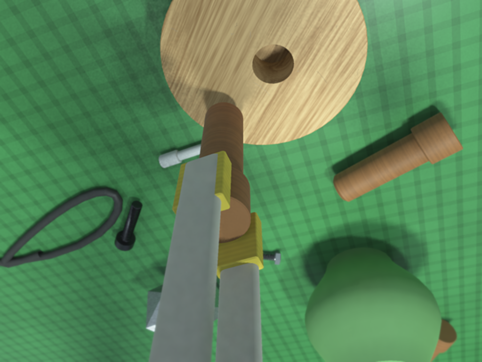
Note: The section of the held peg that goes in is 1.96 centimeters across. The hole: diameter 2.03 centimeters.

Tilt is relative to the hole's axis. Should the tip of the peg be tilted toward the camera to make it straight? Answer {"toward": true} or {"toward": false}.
{"toward": true}
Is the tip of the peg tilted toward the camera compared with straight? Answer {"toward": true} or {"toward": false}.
{"toward": false}
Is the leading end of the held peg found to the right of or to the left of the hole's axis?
Left
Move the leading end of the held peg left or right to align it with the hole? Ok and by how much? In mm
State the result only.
23 mm right
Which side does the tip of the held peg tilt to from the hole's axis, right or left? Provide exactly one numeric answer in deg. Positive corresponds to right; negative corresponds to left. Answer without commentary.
-2
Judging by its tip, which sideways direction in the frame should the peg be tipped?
Right
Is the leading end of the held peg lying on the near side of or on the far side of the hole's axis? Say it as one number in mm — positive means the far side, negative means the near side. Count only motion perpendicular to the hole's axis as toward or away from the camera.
26
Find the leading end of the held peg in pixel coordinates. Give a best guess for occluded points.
(224, 117)
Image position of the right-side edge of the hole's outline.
(293, 65)
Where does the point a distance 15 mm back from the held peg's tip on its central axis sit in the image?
(223, 133)
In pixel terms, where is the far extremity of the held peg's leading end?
(224, 130)
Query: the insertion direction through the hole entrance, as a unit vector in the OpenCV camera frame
[0.03, -0.65, 0.76]
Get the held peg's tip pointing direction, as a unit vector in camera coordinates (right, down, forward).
[0.00, -0.62, 0.78]
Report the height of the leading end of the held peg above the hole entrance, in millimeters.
8
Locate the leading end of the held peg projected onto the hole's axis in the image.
(273, 72)
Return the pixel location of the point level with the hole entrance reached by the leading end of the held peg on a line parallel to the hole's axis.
(225, 109)
